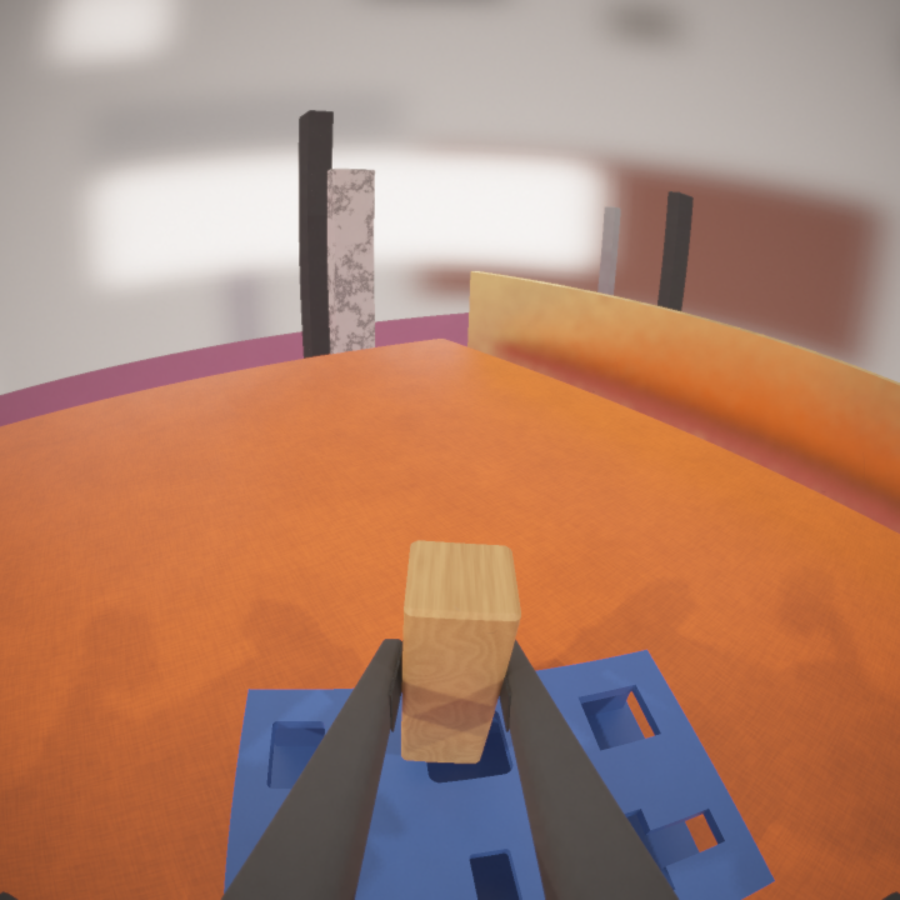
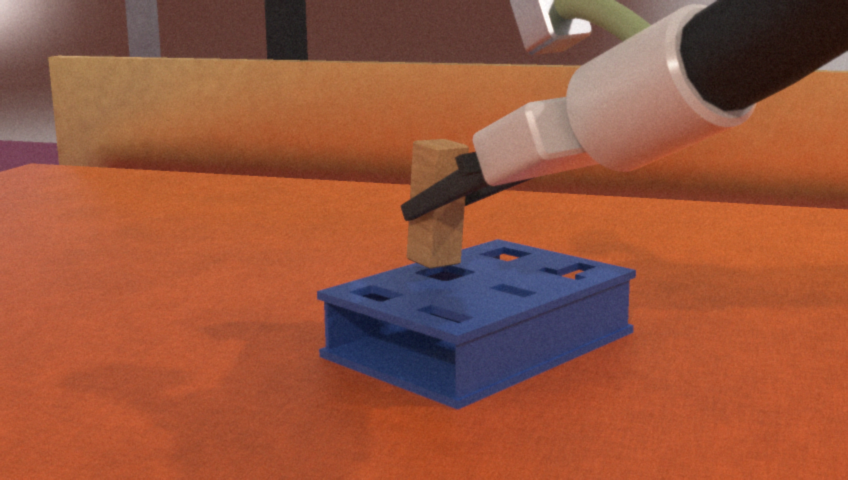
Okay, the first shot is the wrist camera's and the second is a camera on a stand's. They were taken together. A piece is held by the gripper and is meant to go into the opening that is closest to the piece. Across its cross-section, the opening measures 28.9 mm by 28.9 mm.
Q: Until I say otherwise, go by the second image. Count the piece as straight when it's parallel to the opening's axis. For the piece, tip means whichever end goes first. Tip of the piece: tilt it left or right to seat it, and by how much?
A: Right by 4°
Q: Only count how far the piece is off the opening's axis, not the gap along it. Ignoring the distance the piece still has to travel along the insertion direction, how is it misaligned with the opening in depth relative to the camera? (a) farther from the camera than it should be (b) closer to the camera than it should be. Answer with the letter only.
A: b
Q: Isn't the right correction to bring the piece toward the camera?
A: No
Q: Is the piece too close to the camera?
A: Yes.
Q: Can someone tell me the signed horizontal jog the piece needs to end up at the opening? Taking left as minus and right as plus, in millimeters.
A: +7 mm
